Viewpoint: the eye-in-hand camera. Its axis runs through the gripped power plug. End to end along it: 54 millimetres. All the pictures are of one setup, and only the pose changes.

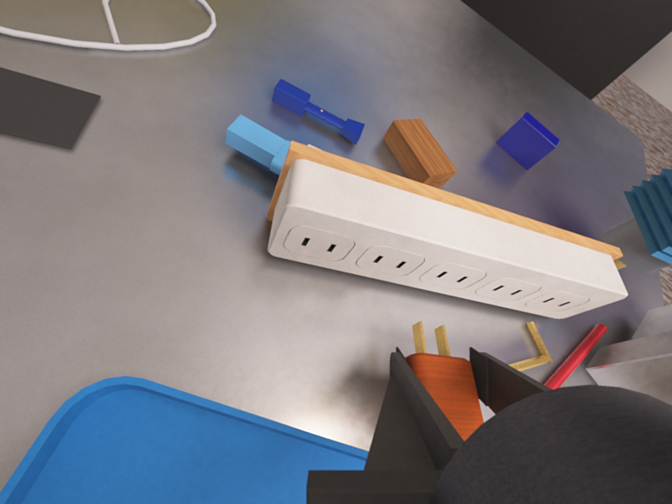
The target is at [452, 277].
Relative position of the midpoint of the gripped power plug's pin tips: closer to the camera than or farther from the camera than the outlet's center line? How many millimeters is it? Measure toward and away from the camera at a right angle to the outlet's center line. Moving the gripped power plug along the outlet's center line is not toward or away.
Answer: closer, 7.3 mm
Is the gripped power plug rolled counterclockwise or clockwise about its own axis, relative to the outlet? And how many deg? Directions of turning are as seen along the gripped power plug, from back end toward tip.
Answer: clockwise, 1°
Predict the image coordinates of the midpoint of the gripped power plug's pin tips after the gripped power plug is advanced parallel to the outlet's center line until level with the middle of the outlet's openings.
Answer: [423, 273]

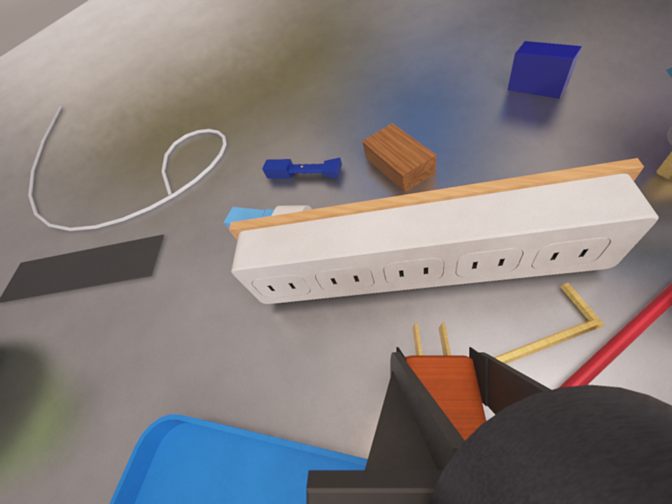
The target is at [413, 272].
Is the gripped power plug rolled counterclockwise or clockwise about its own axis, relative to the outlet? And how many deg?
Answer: clockwise, 13°
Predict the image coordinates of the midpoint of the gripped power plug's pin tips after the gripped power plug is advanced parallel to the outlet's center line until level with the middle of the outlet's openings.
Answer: [419, 271]

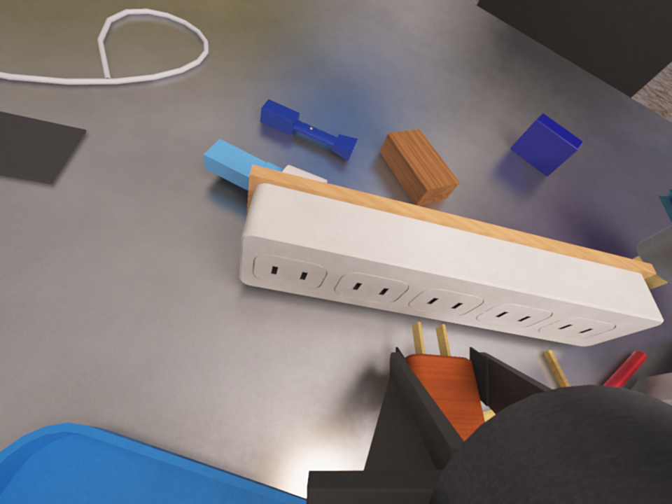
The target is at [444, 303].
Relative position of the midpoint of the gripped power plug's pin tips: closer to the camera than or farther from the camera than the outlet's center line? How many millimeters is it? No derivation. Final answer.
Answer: farther, 5.6 mm
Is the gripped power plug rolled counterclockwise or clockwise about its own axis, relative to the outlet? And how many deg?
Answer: 0°
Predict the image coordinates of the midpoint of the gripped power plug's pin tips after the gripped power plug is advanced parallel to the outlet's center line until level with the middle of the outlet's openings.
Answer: [427, 308]

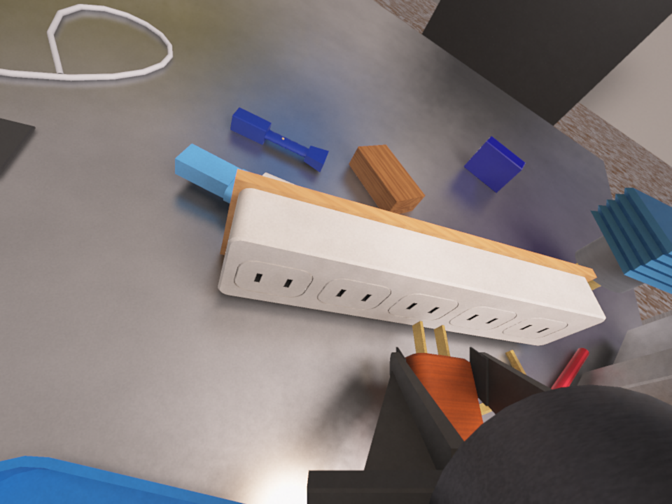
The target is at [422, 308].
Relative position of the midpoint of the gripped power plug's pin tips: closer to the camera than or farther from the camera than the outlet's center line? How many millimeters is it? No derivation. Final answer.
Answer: farther, 1.6 mm
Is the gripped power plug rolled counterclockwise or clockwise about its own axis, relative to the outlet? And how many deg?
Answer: clockwise, 2°
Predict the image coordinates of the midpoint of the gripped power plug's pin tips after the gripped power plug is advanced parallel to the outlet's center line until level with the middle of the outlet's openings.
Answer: [425, 309]

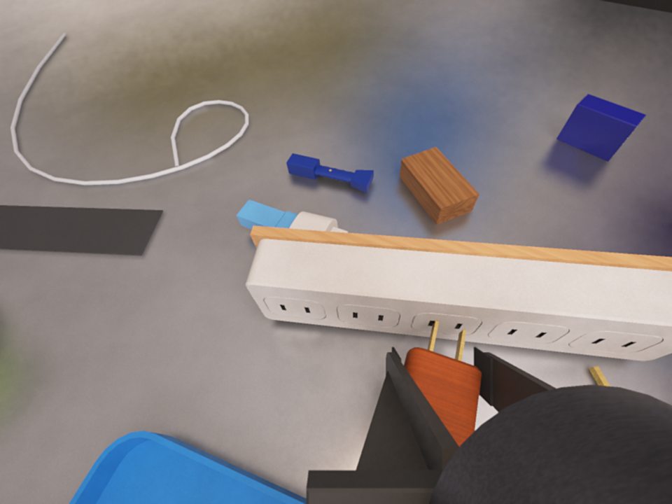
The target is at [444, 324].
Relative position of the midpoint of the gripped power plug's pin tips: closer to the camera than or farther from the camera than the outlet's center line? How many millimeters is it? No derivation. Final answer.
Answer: closer, 1.7 mm
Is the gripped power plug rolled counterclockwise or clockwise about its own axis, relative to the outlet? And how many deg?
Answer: clockwise, 3°
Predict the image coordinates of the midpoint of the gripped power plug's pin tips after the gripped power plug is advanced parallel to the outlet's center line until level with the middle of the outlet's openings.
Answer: [449, 323]

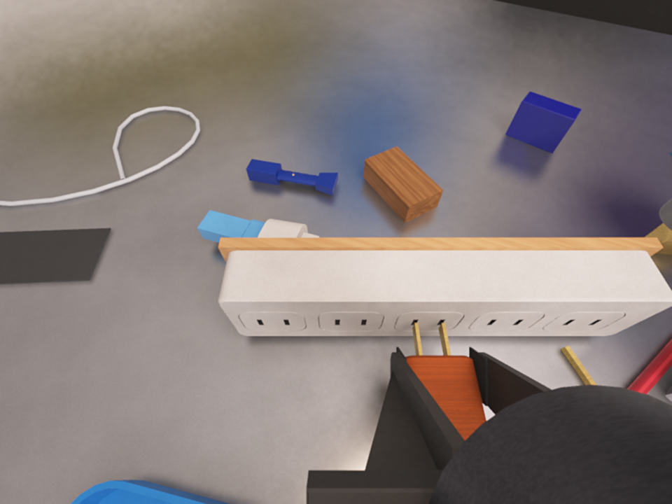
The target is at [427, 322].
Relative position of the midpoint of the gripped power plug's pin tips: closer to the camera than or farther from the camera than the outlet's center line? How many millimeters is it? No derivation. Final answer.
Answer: 0.0 mm
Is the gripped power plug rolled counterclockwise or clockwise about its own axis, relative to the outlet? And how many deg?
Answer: 0°
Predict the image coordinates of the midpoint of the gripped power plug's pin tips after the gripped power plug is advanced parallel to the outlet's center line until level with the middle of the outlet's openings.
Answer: [427, 322]

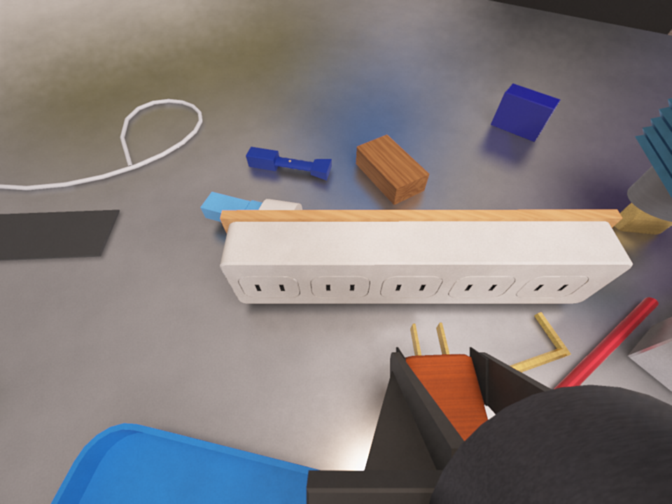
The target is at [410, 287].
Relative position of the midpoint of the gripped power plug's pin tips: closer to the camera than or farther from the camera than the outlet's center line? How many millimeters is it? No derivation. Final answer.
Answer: closer, 3.2 mm
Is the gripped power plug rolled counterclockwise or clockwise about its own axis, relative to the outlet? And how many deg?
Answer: 0°
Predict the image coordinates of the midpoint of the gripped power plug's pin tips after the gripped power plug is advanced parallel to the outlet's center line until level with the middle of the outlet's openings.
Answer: [419, 283]

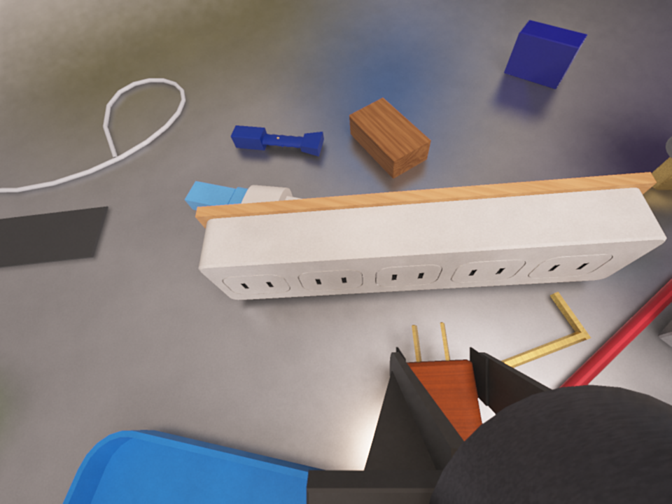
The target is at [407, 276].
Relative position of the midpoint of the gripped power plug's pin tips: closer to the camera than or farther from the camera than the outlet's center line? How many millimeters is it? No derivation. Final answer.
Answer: farther, 5.4 mm
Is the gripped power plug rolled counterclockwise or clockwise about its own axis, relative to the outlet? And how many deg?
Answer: counterclockwise, 18°
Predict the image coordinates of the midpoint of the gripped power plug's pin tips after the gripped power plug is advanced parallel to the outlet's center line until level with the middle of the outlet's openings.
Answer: [421, 279]
